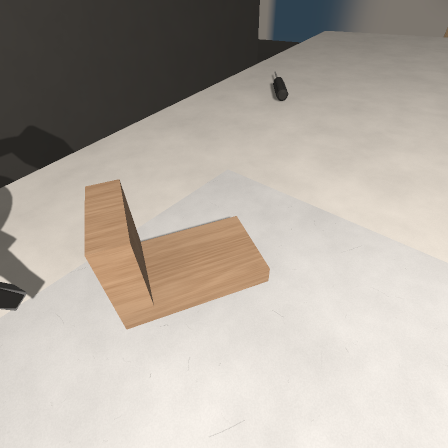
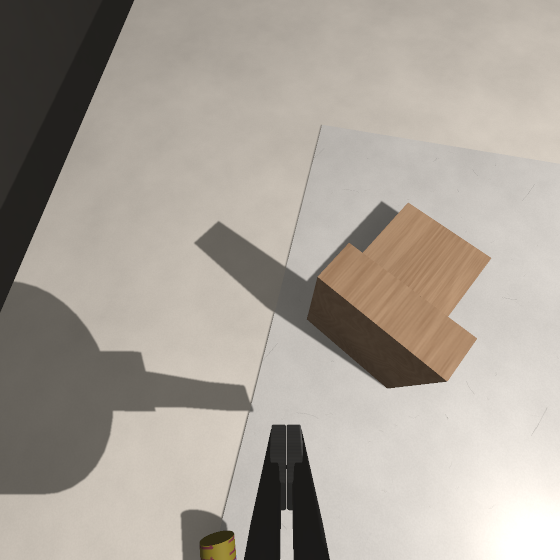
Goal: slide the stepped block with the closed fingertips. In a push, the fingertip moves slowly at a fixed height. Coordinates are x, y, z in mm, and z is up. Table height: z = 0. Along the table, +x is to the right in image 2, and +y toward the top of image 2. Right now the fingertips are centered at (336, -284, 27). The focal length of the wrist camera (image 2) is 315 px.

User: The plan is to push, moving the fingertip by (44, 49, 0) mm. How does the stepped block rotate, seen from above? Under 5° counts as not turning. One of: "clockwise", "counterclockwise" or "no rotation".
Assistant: no rotation
